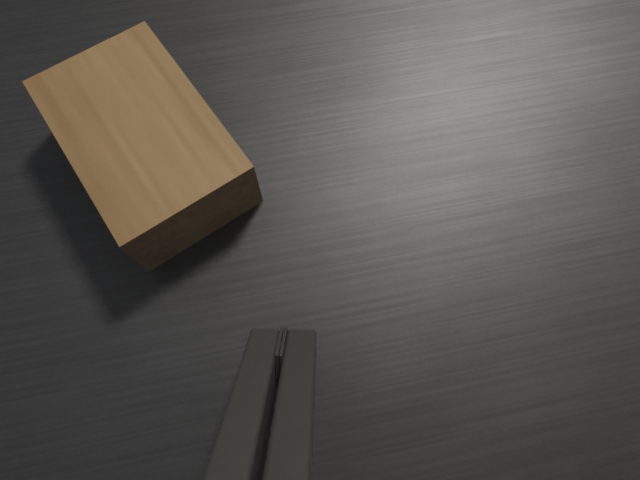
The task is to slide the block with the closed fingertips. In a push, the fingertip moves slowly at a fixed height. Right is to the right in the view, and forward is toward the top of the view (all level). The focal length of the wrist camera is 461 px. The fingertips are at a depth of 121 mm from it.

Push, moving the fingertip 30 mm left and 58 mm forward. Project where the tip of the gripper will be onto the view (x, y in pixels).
(191, 153)

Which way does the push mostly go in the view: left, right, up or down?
up

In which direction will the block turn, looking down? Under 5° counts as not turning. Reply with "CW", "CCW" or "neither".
CCW
